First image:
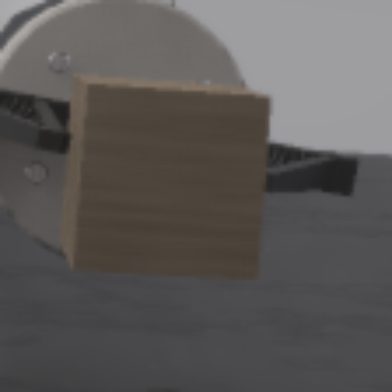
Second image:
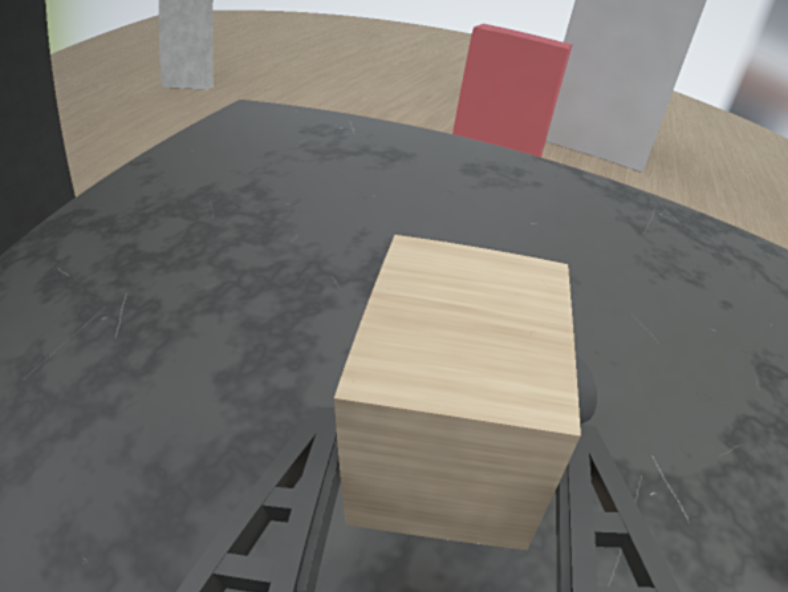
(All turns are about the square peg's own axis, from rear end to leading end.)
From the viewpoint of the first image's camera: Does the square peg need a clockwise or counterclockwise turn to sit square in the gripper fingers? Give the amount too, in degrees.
7.2° clockwise
